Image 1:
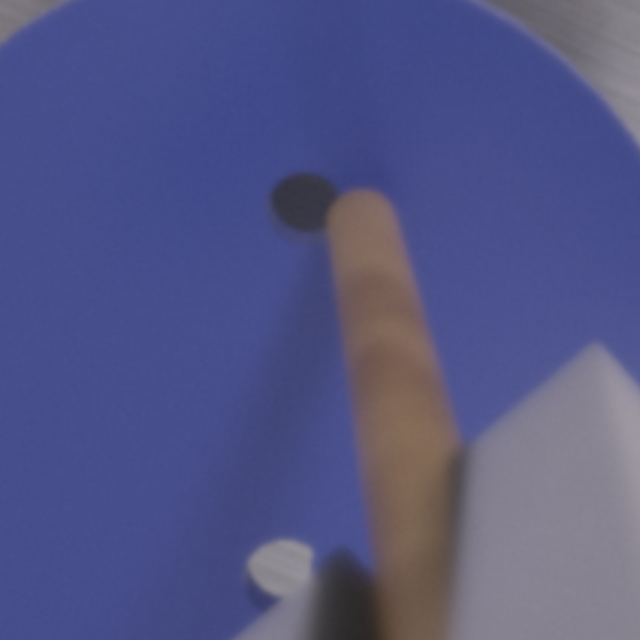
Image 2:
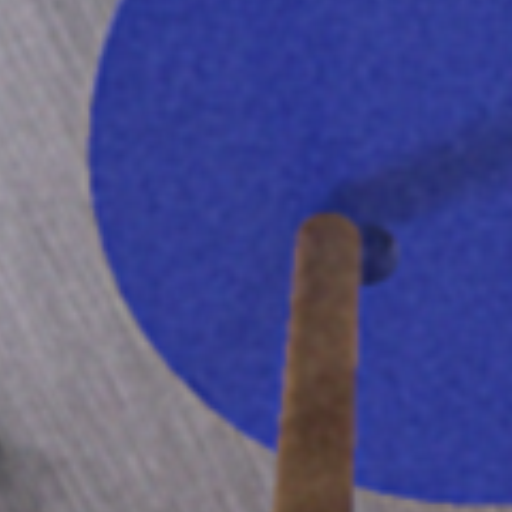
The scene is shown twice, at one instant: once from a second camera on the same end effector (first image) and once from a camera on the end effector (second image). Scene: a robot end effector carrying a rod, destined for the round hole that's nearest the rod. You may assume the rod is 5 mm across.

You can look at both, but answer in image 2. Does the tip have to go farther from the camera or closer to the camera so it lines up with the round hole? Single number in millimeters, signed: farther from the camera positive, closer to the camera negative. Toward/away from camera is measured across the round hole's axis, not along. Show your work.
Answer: Image 2: tip at (328, 237), round hole at (364, 255)
Image 1: tip at (361, 221), round hole at (304, 209)
Let g be the gap along the axis, d the offset away from image 2's camera, and s the offset to the right in image 2
s ≈ -2.6 mm
In image 2 it looks -1.7 mm out along the axis: 0.52 g + 0.86 d + 0.01 s = -1.7
In image 1 it looks 4.2 mm across the axis (right is positive): -0.9 d - 0.45 s = 4.2
Solving: g = 2.3 mm, d = -3.4 mm
Answer: +3.4

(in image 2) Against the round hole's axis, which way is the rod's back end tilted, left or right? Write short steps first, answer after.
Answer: Tip at (328, 237)
30 mm back along its center line: (315, 463)
If it were straight, that would be at (355, 478)
The difference has a component of 38.1 px left
At about 15.78 px/mm, that's 38.1 / 15.78 = 2.4 mm
Its back end leans asin(2.4 / 30) = 5° that way, so its tip points right
Answer: left

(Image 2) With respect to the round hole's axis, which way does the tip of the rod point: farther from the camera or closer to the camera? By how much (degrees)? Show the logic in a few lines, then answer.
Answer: Tip at (328, 237)
30 mm back along its center line: (315, 463)
If it were straight, that would be at (355, 478)
The difference has a component of 17.8 px closer to the camera
At about 13.04 px/mm, that's 17.8 / 13.04 = 1.4 mm
Its back end leans asin(1.4 / 30) = 3° that way, so its tip points farther from the camera
Answer: farther, 3°
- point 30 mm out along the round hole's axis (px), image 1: (271, 354)
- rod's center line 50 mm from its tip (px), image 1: (420, 498)
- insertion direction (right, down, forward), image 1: [0.00, -0.16, 0.99]
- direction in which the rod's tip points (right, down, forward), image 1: [-0.09, -0.13, 0.99]
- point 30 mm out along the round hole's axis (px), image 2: (398, 493)
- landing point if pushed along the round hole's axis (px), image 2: (326, 222)
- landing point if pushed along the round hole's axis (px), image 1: (362, 211)

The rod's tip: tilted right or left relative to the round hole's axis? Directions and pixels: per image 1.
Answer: left
